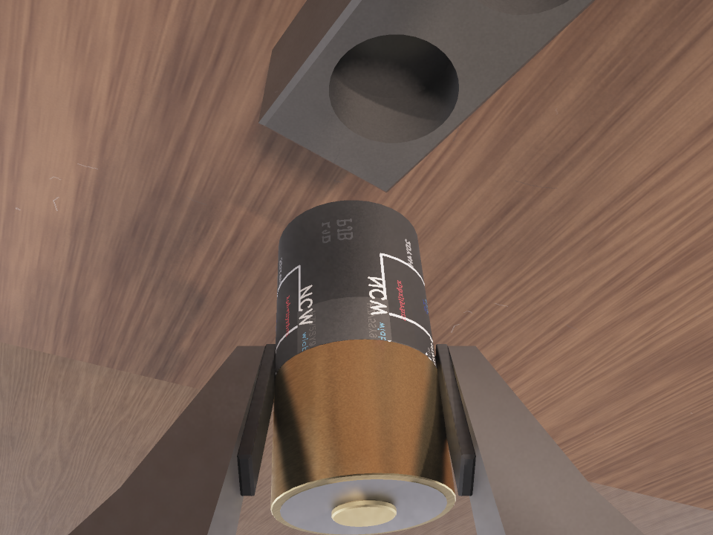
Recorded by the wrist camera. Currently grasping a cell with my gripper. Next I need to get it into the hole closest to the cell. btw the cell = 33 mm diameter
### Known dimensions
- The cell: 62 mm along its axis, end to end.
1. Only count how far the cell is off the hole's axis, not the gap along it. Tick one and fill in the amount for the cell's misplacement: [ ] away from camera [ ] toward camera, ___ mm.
Away from camera, 8.4 mm
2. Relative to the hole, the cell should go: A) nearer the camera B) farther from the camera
A
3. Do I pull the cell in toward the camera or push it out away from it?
Pull it in toward the camera, 8.4 mm.
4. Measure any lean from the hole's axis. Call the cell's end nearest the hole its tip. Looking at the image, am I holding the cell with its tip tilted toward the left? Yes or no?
Yes
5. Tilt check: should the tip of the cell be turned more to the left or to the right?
right
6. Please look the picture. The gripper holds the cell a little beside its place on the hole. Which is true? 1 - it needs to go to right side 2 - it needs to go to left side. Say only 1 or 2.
1
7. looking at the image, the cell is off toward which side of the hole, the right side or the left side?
the left side
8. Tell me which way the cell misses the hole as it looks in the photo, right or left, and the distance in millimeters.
Left, 10.7 millimeters
